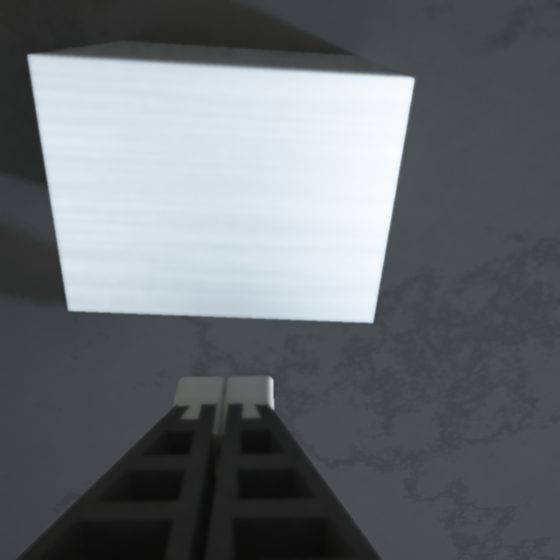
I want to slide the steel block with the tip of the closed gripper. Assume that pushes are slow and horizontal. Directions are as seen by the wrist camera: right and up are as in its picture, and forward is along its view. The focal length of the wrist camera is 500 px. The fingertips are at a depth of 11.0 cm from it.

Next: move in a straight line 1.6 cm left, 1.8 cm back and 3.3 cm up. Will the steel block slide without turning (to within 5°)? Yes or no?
No

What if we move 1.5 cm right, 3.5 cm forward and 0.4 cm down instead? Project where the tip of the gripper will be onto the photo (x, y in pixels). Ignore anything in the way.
(292, 384)

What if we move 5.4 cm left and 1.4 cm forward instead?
(13, 385)
